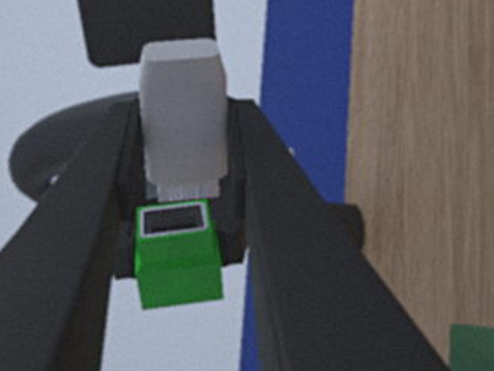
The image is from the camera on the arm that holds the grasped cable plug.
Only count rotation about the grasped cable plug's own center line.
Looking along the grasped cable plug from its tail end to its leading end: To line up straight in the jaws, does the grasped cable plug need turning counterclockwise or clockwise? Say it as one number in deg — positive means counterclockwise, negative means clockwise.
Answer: -6
